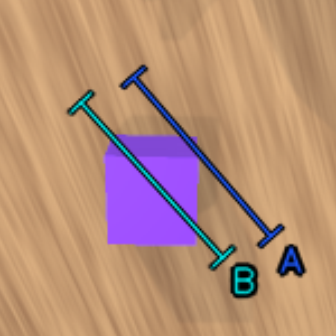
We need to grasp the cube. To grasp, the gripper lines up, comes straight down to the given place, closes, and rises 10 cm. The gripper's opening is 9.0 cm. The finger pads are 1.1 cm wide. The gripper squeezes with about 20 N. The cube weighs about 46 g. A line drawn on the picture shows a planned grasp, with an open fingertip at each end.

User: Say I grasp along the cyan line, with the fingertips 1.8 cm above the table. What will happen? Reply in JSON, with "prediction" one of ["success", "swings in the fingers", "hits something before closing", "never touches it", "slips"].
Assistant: {"prediction": "success"}
